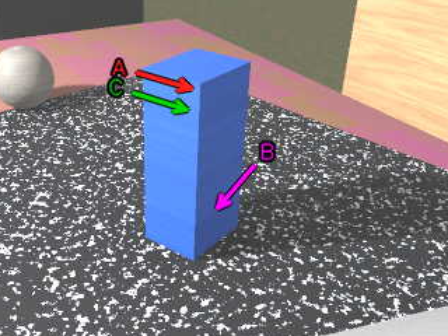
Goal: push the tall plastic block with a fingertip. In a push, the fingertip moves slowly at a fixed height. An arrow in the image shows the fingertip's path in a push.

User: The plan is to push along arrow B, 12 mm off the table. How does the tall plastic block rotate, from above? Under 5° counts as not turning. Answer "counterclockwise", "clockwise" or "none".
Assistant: clockwise
